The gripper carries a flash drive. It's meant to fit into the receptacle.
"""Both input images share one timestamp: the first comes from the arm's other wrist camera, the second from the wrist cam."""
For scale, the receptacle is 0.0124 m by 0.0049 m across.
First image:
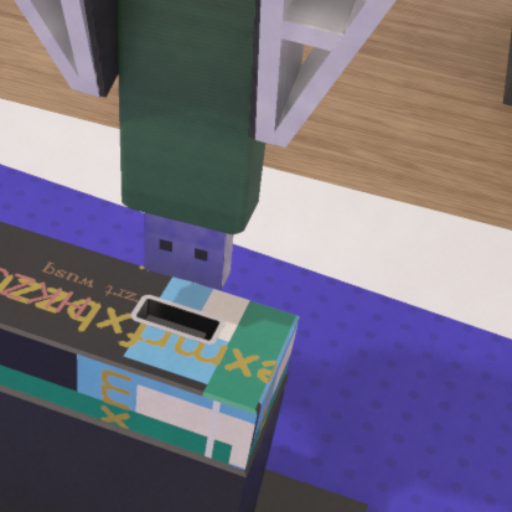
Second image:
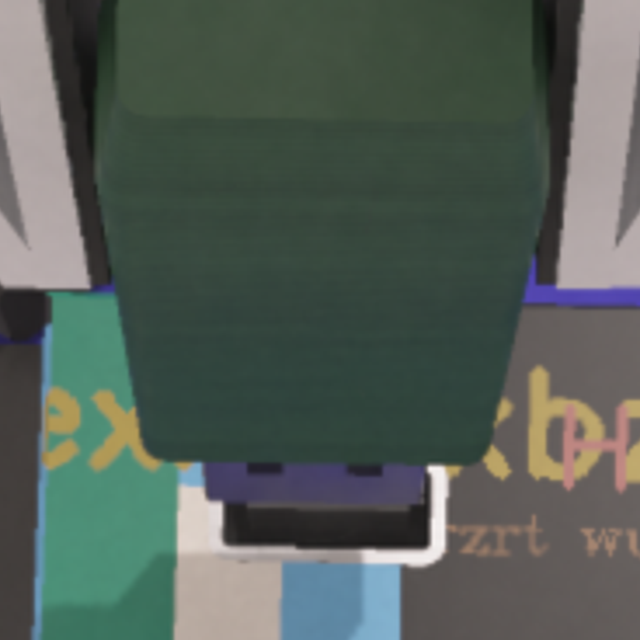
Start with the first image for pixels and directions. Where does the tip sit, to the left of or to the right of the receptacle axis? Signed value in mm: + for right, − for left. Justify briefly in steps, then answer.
Tip at (187, 271), receptacle at (178, 319)
Gap along the axis ≈ 9.5 mm
Pushed straight in, it lands at (182, 318)
Its miss has a component of 3.9 px right
Scale that way ≈ 6.45 px/mm
Offset = 3.9 / 6.45 = 0.6 mm
So: +0.6

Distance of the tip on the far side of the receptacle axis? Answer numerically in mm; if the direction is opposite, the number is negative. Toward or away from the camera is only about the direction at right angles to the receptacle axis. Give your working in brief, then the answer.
The first image: tip at (187, 271), receptacle at (178, 319)
The second image: tip at (313, 465), receptacle at (327, 508)
Let g be the gap along the axis, d the offset away from the first image's camera, and s the offset to the right in the first image
s ≈ 0.6 mm
In the first image it looks 7.2 mm out along the axis: 0.73 g + 0.68 d = 7.2
In the second image it looks 2.4 mm out along the axis: 0.3 g - 0.94 d - 0.17 s = 2.4
Solving: g = 9.5 mm, d = 0.4 mm
So: +0.4

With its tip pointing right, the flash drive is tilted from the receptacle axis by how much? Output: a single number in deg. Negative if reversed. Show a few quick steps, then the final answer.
Tip at (187, 271)
30 mm back along its center line: (196, 82)
If it were straight, that would be at (208, 81)
The difference has a component of 11.6 px left
At about 8.22 px/mm, that's 11.6 / 8.22 = 1.4 mm
Its rear end leans asin(1.4 / 30) = 3° that way, so its tip points right
So: +3
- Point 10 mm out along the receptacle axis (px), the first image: (183, 269)
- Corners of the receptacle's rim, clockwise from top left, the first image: (147, 297), (220, 321), (210, 341), (134, 317)
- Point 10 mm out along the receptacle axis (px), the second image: (322, 453)
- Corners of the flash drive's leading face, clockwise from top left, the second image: (205, 424), (422, 427), (422, 506), (204, 503)
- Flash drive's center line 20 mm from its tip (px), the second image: (317, 316)
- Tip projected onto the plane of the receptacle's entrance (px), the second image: (319, 517)

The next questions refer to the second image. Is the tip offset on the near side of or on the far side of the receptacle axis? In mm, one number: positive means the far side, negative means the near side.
-0.5

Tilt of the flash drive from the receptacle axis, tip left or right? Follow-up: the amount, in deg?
3° left

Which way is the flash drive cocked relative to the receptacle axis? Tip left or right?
Left
